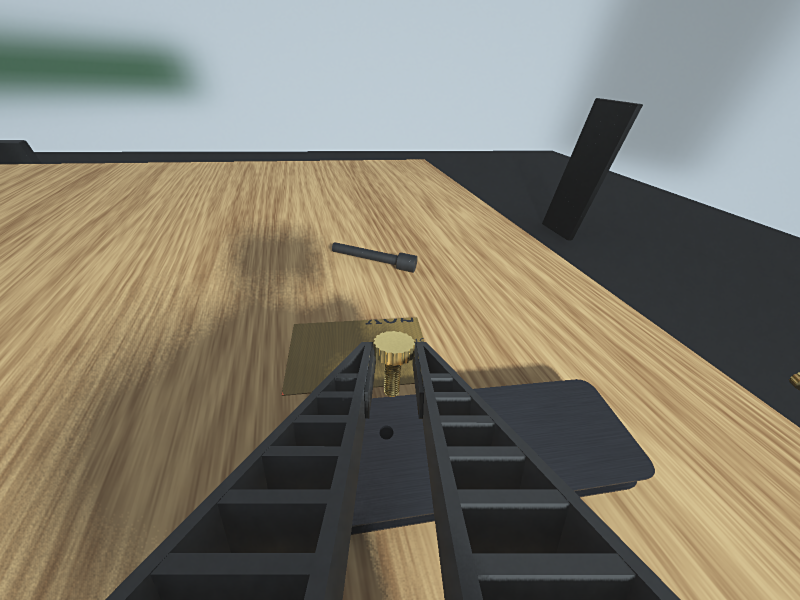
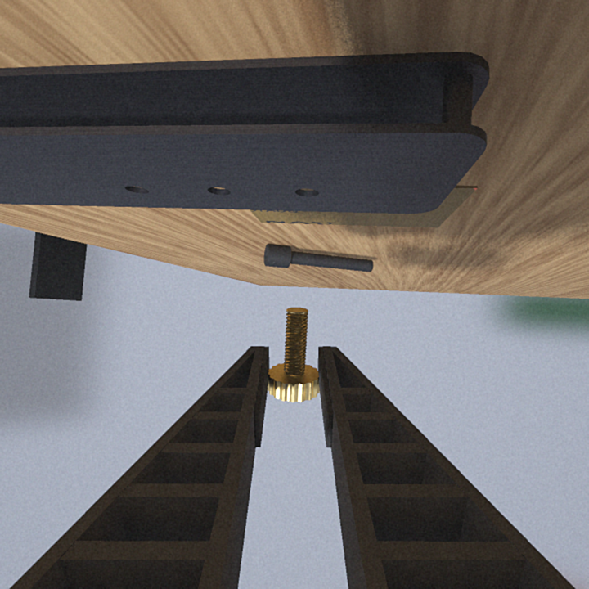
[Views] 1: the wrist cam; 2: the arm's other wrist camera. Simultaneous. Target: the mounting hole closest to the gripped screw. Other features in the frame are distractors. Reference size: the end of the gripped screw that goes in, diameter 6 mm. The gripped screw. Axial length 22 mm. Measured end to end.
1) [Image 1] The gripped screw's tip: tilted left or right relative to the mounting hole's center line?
right
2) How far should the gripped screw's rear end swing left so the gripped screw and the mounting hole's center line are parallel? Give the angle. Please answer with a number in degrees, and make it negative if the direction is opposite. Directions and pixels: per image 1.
-2
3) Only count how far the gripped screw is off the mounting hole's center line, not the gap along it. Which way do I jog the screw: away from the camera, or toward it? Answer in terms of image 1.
toward
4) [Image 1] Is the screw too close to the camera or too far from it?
Too far
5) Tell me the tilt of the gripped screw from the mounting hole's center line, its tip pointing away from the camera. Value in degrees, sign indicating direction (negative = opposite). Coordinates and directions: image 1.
-16
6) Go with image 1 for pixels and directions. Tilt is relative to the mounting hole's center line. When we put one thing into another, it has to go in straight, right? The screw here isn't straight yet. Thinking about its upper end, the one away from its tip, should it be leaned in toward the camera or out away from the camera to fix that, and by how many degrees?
In toward the camera, 16 degrees.
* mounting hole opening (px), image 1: (386, 432)
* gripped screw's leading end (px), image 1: (391, 391)
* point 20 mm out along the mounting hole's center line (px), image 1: (388, 409)
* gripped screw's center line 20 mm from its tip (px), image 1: (393, 347)
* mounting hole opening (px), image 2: (307, 192)
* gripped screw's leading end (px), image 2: (297, 309)
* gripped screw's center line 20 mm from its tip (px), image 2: (293, 380)
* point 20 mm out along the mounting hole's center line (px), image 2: (302, 268)
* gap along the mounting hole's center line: 31 mm
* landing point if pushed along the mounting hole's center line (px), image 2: (304, 194)
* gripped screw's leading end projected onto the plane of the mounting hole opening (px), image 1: (387, 429)
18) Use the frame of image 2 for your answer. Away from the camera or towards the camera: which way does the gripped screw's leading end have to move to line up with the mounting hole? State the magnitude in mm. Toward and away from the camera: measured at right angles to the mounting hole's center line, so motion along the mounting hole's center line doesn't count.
towards, 1 mm
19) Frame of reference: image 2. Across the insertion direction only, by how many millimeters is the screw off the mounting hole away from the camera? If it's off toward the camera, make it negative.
+1 mm
